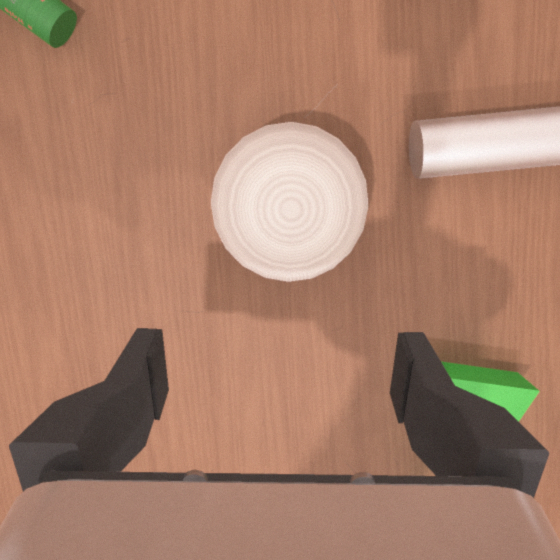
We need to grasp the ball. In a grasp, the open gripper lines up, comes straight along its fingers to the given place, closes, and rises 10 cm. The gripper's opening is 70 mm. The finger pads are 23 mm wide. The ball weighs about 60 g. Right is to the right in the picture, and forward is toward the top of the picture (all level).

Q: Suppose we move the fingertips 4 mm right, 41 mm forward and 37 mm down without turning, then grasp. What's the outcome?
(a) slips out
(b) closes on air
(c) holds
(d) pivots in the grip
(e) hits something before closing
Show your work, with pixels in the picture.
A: Open fingertips: [194, 216] and [387, 219]
Their height above the table: 34 mm
Way in: clear.
The fingers overlap it by 22 mm from their tips.
Width at the pads: 55 mm
Once gripped, the pads press on it about 10° from head-on.
Weight: about 60 g
Center of mass: [289, 203]
The pads can hold that.
Answer: c
